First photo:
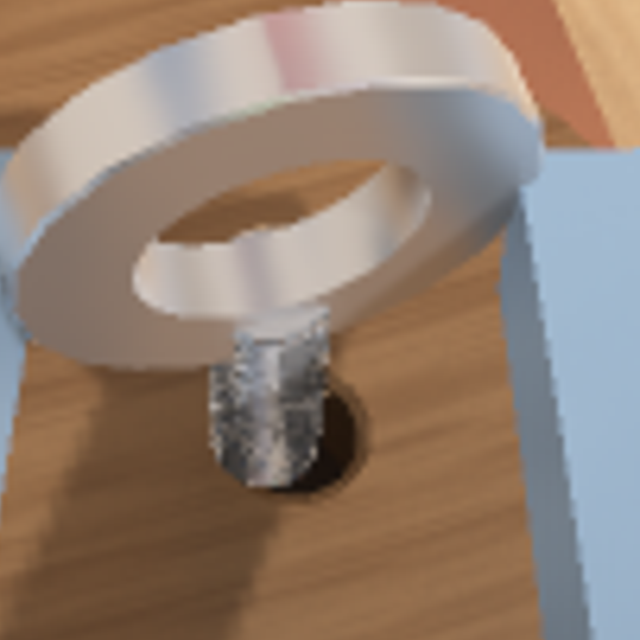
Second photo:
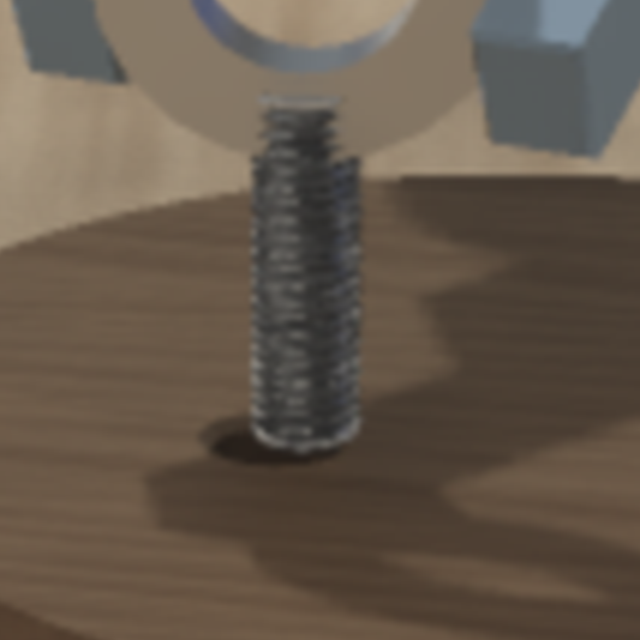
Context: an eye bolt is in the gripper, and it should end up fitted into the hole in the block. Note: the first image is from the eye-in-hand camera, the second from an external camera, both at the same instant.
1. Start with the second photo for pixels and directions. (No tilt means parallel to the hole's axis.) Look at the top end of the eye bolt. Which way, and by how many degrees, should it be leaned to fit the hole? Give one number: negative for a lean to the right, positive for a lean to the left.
-3°
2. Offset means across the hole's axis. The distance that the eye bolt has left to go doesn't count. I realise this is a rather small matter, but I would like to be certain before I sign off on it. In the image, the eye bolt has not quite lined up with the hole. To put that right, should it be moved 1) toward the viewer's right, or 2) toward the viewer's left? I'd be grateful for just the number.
2
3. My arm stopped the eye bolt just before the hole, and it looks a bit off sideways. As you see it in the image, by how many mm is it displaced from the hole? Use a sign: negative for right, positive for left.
-2 mm
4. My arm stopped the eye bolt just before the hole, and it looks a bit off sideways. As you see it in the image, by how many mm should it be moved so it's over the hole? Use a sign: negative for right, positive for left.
+2 mm
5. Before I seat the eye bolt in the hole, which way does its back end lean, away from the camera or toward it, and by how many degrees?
Toward the camera, by 5 degrees.
